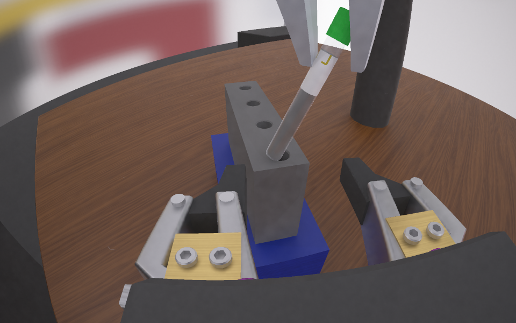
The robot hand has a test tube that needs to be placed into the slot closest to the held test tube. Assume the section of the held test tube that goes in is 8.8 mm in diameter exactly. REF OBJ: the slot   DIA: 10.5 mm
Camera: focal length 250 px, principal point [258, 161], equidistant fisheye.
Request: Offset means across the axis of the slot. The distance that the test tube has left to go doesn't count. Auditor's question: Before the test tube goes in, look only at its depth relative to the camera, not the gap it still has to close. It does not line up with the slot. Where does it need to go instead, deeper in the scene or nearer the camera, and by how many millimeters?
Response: Deeper in the scene, 4.0 mm

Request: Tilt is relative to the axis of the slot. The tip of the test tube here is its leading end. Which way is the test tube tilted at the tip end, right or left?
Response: Left

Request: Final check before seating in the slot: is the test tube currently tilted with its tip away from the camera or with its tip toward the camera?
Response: It is tilted with its tip 3° toward the camera.

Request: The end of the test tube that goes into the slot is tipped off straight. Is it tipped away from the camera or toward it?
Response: toward

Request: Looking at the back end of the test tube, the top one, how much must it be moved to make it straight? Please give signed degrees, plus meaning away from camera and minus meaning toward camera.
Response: -3°

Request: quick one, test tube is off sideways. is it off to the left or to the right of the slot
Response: to the left
